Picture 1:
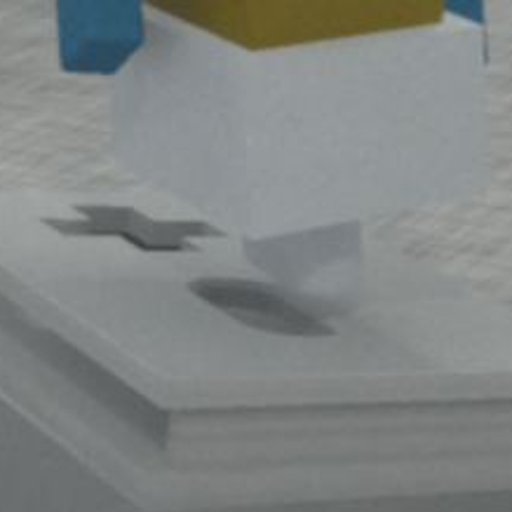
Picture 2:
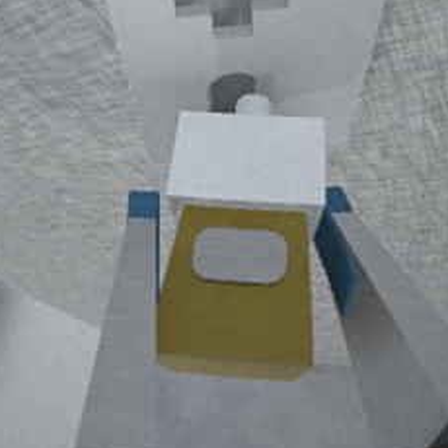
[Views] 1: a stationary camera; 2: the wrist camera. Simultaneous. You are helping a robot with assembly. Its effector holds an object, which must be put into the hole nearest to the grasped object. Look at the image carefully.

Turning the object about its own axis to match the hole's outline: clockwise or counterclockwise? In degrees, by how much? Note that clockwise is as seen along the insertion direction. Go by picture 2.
0 degrees
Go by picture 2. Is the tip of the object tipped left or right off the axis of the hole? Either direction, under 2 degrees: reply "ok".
right
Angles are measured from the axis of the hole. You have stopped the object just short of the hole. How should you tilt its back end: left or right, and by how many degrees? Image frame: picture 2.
Right, 11°
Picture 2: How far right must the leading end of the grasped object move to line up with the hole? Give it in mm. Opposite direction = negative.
-5
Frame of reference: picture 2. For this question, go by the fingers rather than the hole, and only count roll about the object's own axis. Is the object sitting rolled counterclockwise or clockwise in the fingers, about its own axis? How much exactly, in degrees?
counterclockwise, 8 degrees
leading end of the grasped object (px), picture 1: (302, 270)
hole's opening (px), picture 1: (264, 306)
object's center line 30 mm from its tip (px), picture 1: (291, 57)
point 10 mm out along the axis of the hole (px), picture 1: (272, 236)
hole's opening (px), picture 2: (234, 104)
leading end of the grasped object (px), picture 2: (253, 117)
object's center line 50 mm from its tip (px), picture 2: (239, 285)
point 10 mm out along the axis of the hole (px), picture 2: (238, 133)
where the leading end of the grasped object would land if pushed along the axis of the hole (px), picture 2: (251, 103)
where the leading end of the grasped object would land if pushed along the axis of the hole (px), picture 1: (298, 306)
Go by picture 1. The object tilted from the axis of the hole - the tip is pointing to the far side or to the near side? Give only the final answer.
far side
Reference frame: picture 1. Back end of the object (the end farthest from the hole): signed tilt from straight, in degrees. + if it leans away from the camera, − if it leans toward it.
-5°
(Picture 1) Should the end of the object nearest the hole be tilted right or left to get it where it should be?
left
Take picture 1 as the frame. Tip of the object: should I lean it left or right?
Left.
